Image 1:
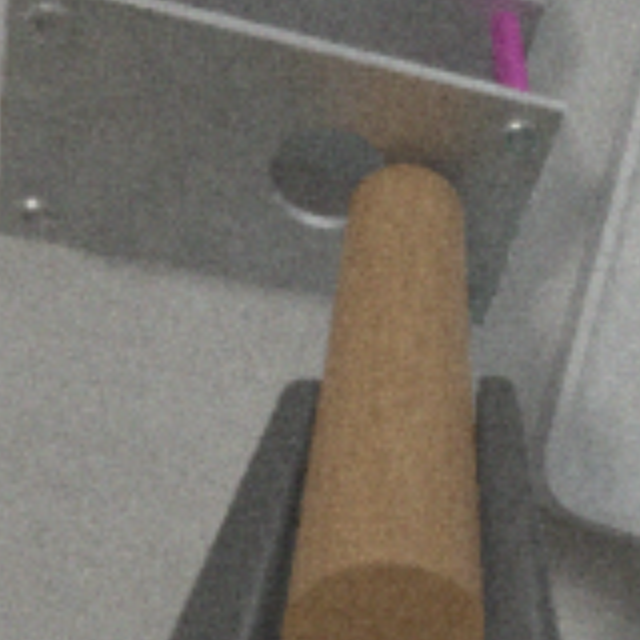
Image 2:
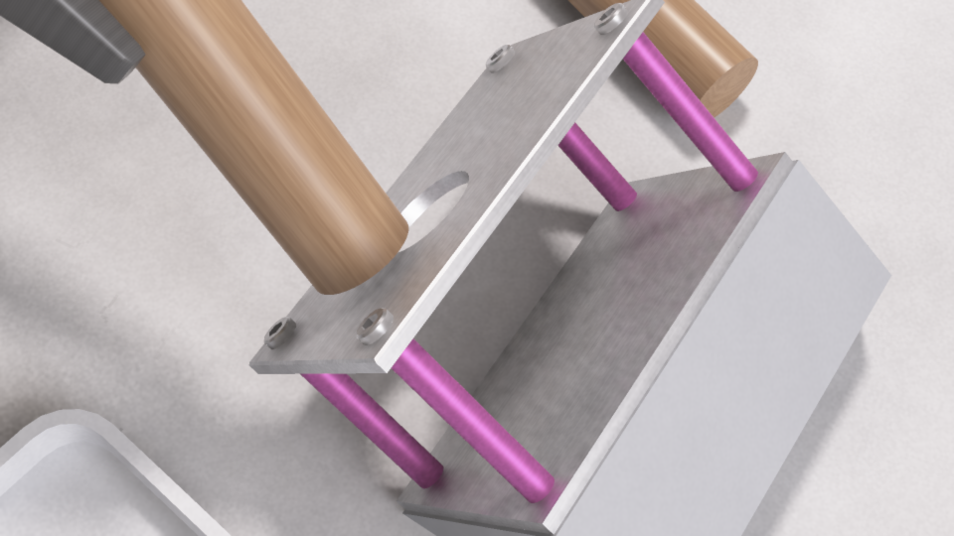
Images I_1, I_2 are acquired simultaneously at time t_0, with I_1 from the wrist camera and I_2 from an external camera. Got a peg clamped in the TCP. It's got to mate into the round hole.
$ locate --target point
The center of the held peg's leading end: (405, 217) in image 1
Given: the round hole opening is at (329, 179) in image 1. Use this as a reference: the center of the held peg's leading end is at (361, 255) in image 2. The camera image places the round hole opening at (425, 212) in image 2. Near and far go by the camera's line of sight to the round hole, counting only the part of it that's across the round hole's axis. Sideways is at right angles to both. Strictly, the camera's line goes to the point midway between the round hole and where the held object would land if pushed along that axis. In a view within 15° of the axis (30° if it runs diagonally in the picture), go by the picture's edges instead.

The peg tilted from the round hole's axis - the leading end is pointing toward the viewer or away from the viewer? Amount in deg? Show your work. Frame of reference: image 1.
If it were straight, the peg would be seen about 36° from end-on
It's seen about 26° from end-on
Its tail end leans 36 - 26 = 10° toward the viewer, so its leading end points away from the viewer
So: away, 10°
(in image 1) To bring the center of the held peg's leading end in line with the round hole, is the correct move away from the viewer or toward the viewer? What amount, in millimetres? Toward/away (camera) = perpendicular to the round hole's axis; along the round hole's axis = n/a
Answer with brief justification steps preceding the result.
Image 1: leading end at (405, 217), round hole at (329, 179)
Image 2: leading end at (361, 255), round hole at (425, 212)
Let g be the gap along the axis, d the offset away from image 1's camera, and s the offset to the right in image 1
s ≈ 11.2 mm
In image 1 it looks 4.1 mm out along the axis: 0.56 g + 0.83 d - 0.05 s = 4.1
In image 2 it looks 1.9 mm out along the axis: 0.95 g + 0.24 d - 0.18 s = 1.9
Solving: g = 3.3 mm, d = 3.4 mm
So: toward, 3.4 mm
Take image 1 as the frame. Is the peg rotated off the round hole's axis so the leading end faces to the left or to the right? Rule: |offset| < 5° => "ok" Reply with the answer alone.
ok
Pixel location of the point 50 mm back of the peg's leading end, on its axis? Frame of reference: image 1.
(395, 426)
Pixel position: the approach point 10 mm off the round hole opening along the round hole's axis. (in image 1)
(324, 220)
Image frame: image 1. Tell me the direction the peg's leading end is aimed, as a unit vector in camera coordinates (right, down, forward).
[-0.10, -0.49, 0.87]
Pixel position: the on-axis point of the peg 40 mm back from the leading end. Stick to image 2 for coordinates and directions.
(192, 38)
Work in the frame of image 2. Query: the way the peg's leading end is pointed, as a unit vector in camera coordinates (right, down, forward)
[0.52, 0.72, 0.46]
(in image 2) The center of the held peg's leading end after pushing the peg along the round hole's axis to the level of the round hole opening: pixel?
(375, 269)
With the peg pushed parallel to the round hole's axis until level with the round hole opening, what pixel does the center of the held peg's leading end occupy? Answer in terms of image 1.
(406, 204)
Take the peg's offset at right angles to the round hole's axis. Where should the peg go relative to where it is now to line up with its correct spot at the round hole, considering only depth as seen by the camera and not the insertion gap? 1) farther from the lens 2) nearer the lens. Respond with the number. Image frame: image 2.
1
